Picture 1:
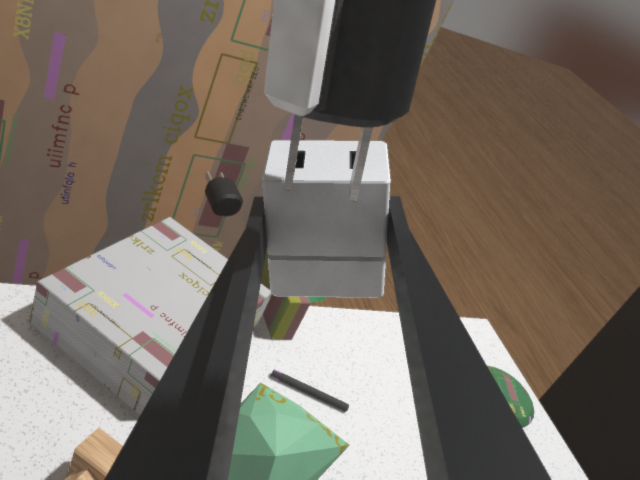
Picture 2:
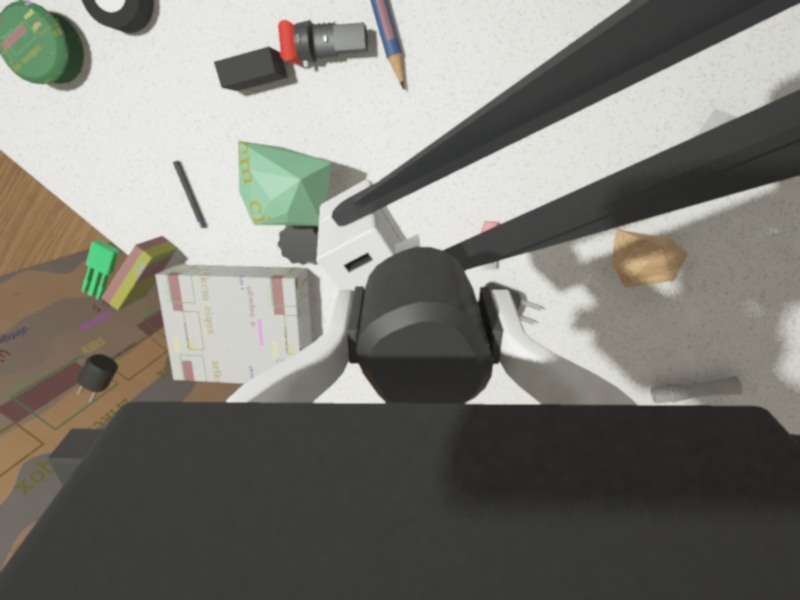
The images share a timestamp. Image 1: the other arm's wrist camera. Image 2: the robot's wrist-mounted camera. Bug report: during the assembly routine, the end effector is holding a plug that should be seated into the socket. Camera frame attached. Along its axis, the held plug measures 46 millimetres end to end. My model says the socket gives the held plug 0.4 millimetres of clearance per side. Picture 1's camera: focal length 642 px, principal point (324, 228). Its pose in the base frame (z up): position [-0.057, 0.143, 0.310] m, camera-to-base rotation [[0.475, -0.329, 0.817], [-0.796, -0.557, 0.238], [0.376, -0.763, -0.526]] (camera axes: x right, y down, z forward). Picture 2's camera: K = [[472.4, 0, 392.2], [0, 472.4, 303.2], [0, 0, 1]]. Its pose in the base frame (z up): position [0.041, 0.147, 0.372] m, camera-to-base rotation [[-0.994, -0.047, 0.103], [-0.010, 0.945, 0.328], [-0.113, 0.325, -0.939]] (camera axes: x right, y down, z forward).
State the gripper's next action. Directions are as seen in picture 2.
Tilt the plug's back end 5.1 degrees right and 8.1 degrees away from the camera, pivoting on its leading end. Shift the plug 13.7 mm left and 4.4 mm away from the camera. Then guide it straight in.

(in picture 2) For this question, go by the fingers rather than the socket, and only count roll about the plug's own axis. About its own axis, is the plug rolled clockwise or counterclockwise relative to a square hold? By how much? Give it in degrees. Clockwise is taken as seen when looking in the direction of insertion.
counterclockwise, 27.6 degrees
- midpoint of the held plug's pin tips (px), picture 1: (320, 188)
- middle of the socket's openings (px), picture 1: (327, 159)
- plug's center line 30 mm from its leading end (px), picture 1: (348, 37)
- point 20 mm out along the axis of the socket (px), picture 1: (326, 70)
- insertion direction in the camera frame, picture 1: [0.01, 0.82, 0.57]
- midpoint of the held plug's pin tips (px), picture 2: (418, 260)
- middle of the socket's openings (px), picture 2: (370, 279)
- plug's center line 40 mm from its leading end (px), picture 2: (424, 350)
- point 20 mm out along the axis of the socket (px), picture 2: (374, 326)
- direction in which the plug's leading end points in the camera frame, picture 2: [0.02, -0.52, 0.86]
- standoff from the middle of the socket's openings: 1.3 mm
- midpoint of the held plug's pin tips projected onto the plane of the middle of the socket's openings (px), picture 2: (417, 257)
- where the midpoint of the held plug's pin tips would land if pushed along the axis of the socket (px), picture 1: (321, 194)
